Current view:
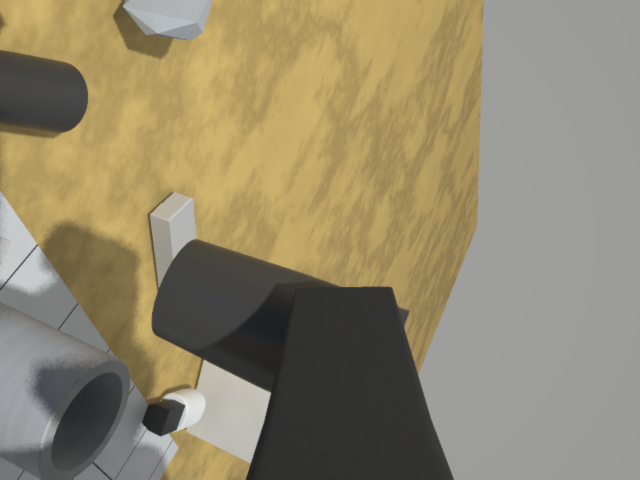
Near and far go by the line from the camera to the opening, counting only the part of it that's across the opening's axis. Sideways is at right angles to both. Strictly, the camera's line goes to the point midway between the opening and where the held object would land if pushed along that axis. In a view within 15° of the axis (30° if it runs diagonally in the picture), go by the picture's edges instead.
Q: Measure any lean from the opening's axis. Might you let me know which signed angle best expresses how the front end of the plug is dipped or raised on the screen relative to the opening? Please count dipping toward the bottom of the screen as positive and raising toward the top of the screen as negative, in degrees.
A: +2°

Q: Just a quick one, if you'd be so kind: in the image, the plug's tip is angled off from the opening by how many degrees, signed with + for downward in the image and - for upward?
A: +2°

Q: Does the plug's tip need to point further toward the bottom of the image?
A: No

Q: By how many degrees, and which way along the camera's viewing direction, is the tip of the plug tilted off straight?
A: 7° toward the camera

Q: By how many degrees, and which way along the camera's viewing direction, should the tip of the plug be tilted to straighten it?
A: 7° away from the camera

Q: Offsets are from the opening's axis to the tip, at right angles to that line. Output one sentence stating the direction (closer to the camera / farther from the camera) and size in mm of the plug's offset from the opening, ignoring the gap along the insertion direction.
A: The plug is 22.8 mm closer to the camera.

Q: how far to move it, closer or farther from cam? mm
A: farther, 22.8 mm

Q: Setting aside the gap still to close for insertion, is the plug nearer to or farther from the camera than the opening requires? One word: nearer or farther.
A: nearer

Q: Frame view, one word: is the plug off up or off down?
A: up

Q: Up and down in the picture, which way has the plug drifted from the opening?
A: Up
